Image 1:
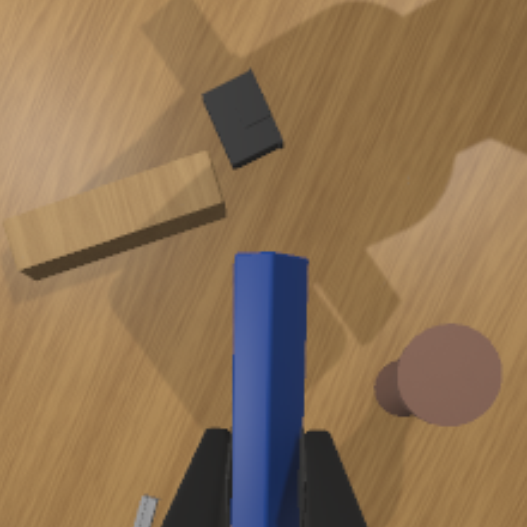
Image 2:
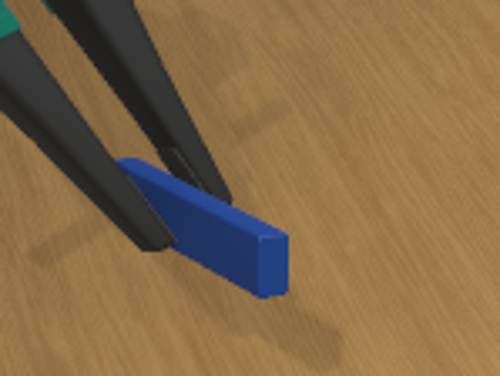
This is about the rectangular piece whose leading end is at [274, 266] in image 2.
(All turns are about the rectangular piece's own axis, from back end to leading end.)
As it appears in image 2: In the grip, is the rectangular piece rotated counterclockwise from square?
no
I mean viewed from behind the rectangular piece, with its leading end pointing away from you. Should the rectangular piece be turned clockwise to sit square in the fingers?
yes
